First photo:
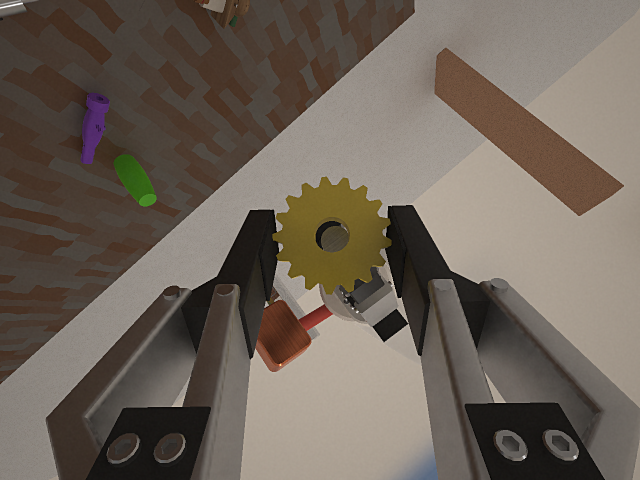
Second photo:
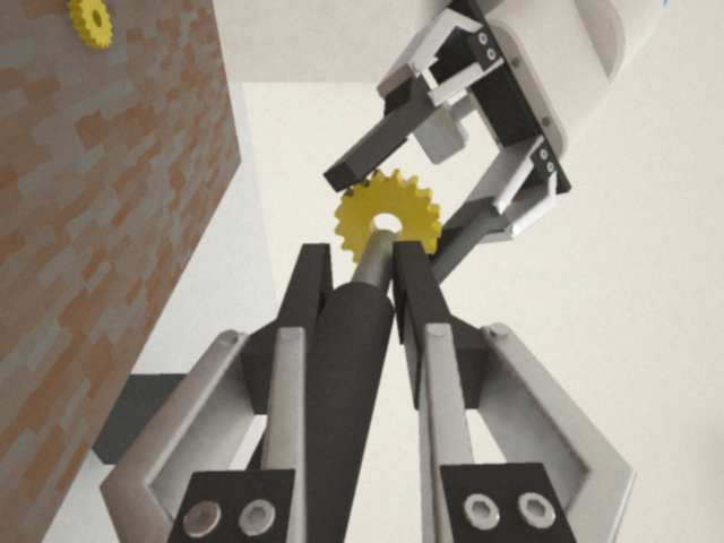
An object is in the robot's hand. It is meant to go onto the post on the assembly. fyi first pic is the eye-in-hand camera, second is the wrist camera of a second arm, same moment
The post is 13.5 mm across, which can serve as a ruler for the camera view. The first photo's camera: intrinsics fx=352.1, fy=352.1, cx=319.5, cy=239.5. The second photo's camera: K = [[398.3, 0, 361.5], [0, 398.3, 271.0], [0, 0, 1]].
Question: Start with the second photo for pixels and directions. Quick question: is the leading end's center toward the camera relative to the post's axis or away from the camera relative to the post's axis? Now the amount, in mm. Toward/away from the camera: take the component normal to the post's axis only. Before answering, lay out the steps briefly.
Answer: Leading end at (385, 228), post at (384, 243)
Gap along the axis ≈ 12.1 mm
Pushed straight on, it lands at (381, 241)
Its miss has a component of 1.8 px toward the camera
Scale that way ≈ 2.17 px/mm
Offset = 1.8 / 2.17 = 0.8 mm
So: Toward, 0.8 mm
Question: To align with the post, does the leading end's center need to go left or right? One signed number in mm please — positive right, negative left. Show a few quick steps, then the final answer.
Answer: Leading end at (385, 228), post at (384, 243)
Gap along the axis ≈ 12.1 mm
Pushed straight on, it lands at (381, 241)
Its miss has a component of 3.5 px left
Scale that way ≈ 2.45 px/mm
Offset = 3.5 / 2.45 = 1.4 mm
So: 1.4
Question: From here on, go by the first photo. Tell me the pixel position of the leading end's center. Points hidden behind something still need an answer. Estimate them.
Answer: (331, 237)
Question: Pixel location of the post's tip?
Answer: (335, 240)
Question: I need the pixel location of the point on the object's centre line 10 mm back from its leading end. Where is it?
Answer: (332, 234)
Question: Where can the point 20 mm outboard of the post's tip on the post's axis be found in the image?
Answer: (336, 235)
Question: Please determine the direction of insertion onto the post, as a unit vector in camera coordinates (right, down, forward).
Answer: [0.04, 0.10, 0.99]
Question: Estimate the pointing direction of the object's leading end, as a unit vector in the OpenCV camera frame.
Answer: [0.03, 0.10, 0.99]
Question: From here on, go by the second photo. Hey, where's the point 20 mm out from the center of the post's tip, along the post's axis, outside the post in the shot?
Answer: (391, 224)
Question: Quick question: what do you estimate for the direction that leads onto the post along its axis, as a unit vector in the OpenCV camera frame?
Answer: [-0.20, 0.51, -0.84]
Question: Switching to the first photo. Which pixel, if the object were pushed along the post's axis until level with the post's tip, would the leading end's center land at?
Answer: (332, 240)
